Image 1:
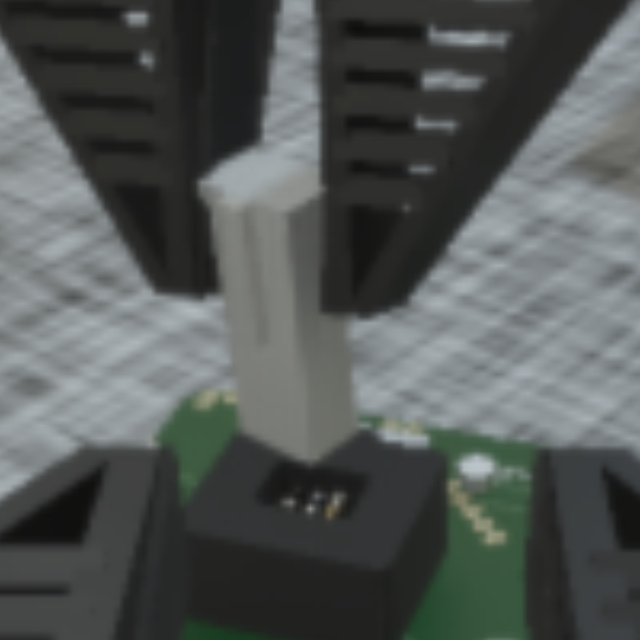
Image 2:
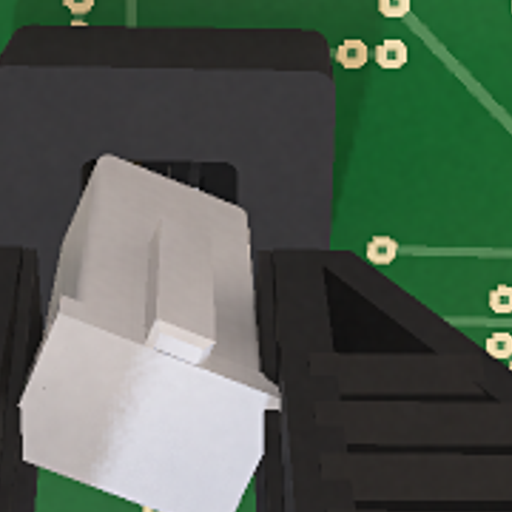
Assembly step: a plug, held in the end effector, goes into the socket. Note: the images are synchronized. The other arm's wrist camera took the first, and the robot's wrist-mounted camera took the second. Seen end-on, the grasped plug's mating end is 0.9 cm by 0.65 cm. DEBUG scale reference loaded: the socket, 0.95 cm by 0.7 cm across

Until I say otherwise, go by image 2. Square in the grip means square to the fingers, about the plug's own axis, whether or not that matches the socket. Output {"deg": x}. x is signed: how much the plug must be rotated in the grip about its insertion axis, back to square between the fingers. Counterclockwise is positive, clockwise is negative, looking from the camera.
{"deg": 23}

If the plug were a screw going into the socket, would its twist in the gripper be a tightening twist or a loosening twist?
It would be a tightening twist of 23 degrees.

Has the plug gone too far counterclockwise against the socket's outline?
No

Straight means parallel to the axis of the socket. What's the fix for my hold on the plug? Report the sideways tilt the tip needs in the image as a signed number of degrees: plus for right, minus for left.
2°

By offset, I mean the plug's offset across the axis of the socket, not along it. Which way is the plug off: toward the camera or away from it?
Toward the camera, 1.7 mm.
